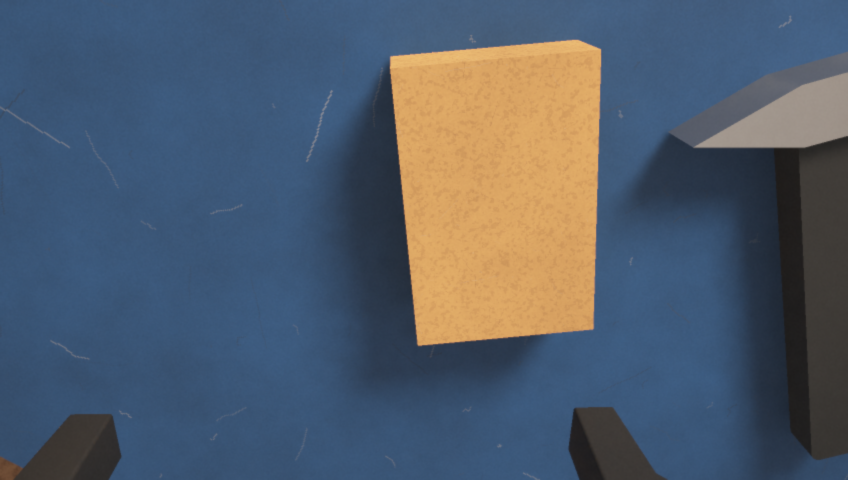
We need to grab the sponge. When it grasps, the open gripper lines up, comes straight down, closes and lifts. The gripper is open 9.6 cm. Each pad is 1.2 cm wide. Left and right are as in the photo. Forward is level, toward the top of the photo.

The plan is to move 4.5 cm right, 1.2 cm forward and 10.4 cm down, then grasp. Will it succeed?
Yes

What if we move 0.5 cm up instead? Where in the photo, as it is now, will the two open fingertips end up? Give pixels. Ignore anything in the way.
(106, 454) and (577, 446)

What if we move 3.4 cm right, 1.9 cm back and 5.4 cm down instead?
(314, 362) and (628, 359)

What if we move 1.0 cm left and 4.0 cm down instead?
(137, 335) and (495, 332)
